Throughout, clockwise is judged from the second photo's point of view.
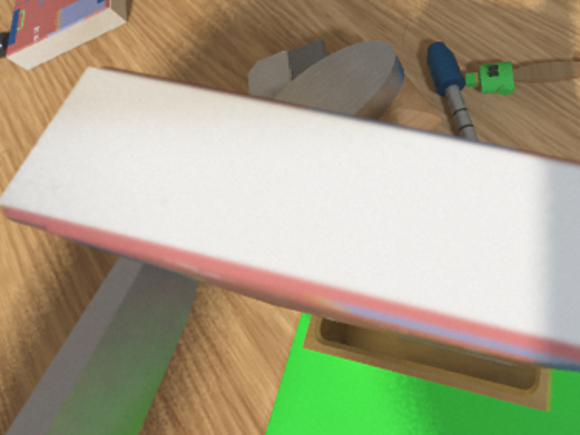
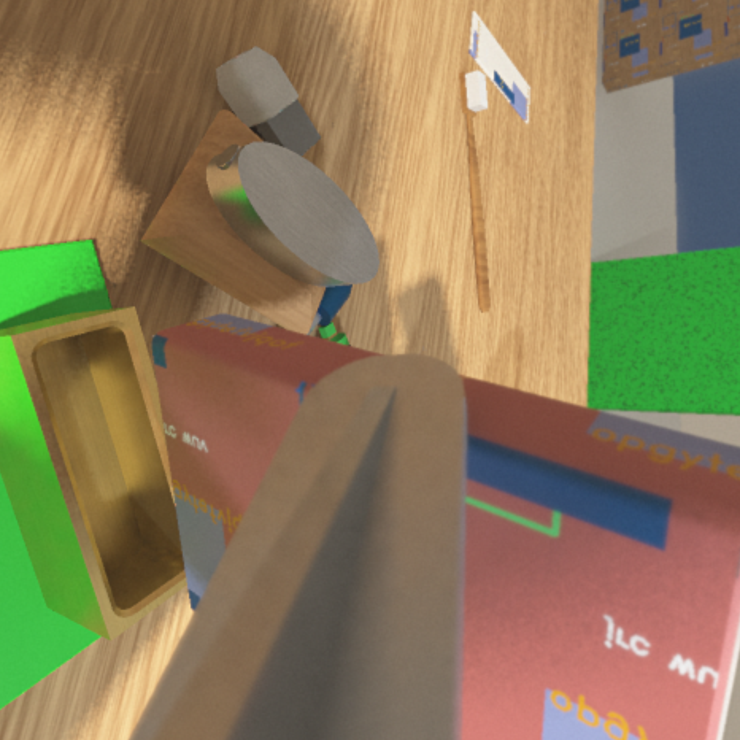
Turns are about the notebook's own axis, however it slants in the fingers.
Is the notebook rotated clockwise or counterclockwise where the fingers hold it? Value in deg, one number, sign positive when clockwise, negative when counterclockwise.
+12

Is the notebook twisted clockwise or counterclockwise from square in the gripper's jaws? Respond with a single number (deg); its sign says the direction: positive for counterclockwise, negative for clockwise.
-12
